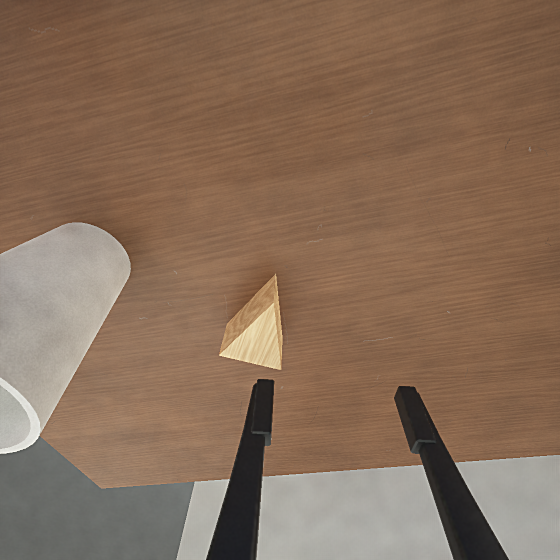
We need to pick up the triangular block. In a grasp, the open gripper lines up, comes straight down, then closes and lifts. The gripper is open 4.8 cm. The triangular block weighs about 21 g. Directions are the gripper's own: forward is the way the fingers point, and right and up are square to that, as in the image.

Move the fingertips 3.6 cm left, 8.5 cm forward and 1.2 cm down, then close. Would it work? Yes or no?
Yes
